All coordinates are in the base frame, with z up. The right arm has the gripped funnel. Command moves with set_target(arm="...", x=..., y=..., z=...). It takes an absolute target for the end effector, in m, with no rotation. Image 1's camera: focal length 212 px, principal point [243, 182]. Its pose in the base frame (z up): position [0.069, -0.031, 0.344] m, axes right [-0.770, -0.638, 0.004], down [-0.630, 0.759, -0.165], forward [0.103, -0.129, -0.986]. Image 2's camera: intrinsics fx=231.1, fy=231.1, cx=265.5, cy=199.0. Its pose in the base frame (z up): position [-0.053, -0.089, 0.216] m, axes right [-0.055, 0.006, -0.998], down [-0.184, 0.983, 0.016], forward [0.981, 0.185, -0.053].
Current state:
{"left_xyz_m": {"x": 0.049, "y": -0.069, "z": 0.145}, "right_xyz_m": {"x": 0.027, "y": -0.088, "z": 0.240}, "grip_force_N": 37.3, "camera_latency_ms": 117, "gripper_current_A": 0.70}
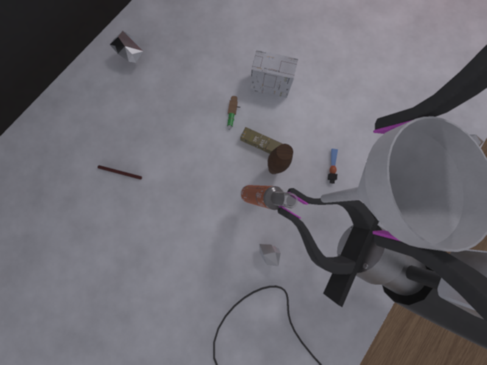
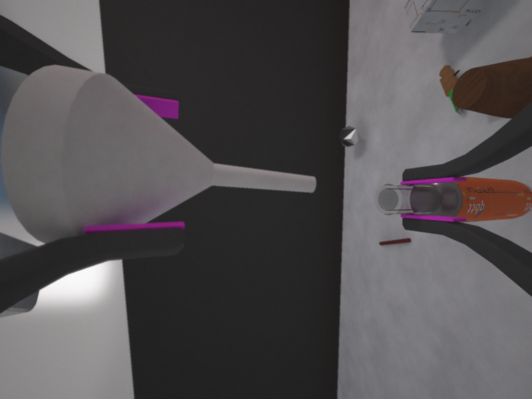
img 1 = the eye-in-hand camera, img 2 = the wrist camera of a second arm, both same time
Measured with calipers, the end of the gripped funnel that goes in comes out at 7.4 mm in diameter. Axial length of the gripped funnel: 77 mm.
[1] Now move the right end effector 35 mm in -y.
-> set_target(arm="right", x=0.027, y=-0.123, z=0.240)
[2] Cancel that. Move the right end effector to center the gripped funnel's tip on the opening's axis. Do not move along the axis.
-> set_target(arm="right", x=0.026, y=-0.083, z=0.240)
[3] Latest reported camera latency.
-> 117 ms
